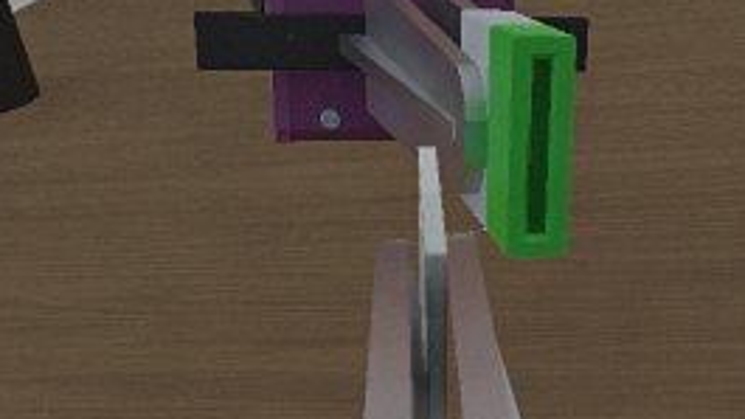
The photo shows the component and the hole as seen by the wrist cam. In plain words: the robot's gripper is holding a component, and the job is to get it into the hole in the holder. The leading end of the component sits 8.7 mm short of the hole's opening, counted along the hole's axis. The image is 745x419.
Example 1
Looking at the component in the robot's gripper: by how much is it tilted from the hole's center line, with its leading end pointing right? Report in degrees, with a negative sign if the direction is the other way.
8
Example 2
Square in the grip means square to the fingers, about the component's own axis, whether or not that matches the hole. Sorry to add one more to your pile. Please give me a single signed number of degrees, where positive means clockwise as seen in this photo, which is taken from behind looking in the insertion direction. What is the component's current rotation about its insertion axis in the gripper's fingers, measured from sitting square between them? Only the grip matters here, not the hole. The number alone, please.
5
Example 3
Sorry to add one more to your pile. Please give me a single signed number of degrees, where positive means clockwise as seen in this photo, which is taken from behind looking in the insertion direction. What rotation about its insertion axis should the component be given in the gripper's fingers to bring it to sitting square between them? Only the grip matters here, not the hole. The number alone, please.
-5
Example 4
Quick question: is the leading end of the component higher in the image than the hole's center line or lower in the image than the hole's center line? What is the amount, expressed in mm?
Lower, 8 mm
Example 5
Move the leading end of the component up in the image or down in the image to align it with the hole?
Up
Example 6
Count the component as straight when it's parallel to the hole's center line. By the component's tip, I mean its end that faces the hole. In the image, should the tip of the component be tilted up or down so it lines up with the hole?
down
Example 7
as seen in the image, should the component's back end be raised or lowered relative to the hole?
it should be raised.
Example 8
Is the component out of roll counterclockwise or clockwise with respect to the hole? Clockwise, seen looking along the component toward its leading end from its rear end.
Counterclockwise
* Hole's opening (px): [540, 150]
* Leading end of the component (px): [427, 235]
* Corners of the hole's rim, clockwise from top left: [534, 59], [553, 59], [546, 235], [528, 236]
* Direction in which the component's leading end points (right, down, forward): [-0.13, -0.48, 0.87]
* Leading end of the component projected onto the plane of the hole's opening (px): [417, 217]
